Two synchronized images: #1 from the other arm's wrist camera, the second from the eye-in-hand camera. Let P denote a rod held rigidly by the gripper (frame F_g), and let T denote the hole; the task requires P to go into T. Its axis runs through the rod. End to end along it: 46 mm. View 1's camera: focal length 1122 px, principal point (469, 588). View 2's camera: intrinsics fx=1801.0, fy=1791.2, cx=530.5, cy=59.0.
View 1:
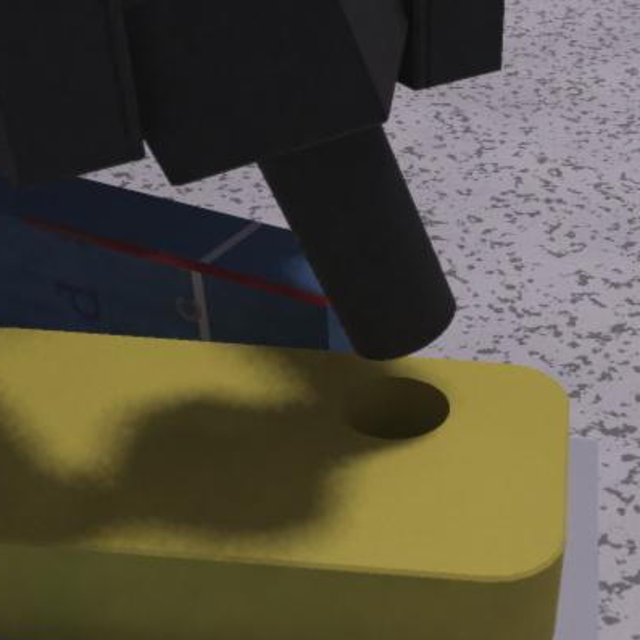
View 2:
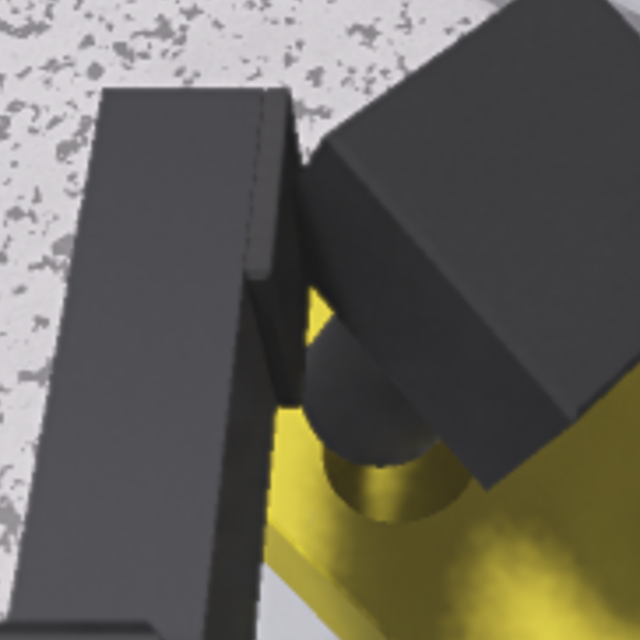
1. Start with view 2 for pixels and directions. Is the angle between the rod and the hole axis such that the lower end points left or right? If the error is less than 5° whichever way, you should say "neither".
Left
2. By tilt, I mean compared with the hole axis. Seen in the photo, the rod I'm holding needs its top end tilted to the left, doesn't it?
Yes
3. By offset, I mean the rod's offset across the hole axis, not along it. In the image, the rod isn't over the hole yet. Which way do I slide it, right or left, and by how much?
Right, 1 mm
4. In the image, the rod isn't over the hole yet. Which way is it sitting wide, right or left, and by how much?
Left, 1 mm
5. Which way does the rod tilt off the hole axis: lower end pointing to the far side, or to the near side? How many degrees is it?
Far side, 12°
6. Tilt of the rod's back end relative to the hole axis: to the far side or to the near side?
Near side
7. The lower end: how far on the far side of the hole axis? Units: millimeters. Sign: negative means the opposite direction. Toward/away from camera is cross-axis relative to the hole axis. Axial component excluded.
0
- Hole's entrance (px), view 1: (394, 407)
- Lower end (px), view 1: (403, 322)
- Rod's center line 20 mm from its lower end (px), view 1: (334, 176)
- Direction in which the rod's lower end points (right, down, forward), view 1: [0.33, 0.61, 0.72]
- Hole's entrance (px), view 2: (400, 448)
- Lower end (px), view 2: (376, 388)
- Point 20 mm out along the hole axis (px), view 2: (386, 340)
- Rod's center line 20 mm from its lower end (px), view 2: (449, 309)
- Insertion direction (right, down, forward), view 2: [0.00, 0.61, 0.79]
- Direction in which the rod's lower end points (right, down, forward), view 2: [-0.34, 0.45, 0.82]
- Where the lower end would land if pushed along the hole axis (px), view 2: (385, 447)
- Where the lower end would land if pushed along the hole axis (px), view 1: (403, 403)
